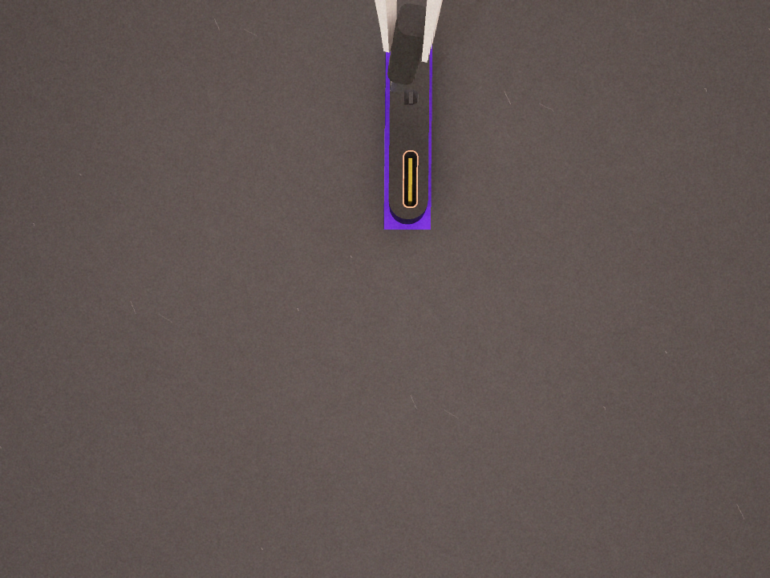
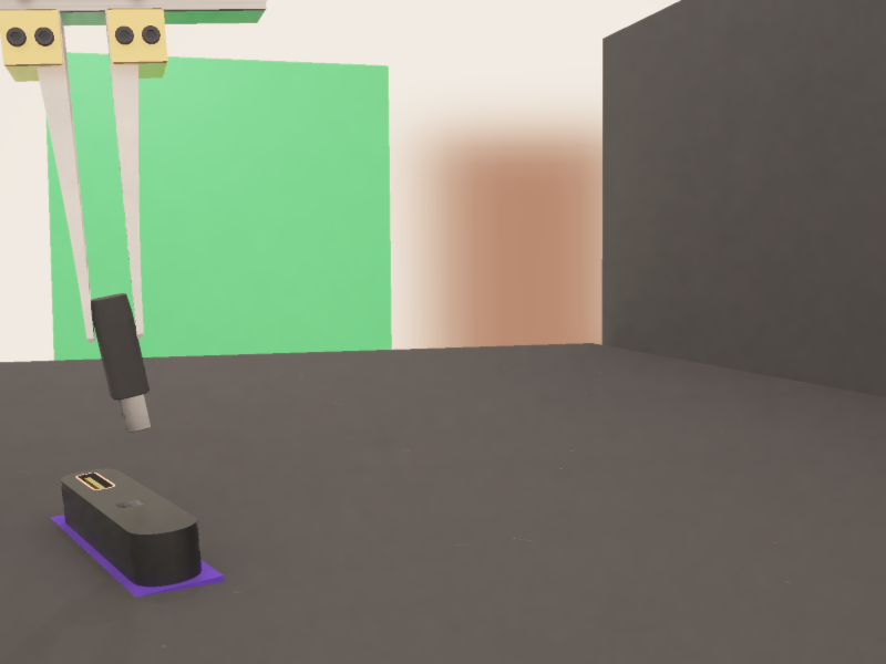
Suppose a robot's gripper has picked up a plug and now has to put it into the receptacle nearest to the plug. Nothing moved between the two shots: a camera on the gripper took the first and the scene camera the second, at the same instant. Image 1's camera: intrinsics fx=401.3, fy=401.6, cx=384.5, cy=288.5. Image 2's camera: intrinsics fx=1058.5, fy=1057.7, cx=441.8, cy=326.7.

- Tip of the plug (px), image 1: (398, 84)
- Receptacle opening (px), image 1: (411, 97)
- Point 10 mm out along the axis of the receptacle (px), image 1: (411, 87)
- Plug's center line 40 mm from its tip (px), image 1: (411, 30)
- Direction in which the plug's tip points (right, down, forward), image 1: [-0.09, 0.01, 1.00]
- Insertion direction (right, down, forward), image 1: [0.03, 0.01, 1.00]
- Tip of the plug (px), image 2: (138, 428)
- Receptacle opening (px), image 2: (128, 504)
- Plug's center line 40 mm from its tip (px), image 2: (112, 313)
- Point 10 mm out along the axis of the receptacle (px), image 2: (125, 474)
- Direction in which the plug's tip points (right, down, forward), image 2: [0.17, 0.97, 0.16]
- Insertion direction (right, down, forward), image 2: [0.07, 0.99, 0.10]
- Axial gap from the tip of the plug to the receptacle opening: 23.6 mm
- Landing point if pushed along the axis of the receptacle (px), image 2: (144, 497)
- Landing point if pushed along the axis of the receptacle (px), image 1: (398, 107)
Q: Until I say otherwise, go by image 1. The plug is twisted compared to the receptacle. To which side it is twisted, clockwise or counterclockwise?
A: Clockwise
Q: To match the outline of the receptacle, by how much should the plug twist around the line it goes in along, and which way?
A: Anticlockwise, 6°.
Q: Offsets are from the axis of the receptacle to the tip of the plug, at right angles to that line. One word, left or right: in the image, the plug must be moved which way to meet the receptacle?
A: right
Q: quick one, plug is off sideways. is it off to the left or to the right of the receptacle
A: to the left
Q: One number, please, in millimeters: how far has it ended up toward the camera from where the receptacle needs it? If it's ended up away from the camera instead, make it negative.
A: +5.8 mm
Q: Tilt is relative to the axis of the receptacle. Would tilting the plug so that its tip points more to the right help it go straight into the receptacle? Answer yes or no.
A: yes
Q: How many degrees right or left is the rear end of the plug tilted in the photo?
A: 7° right.
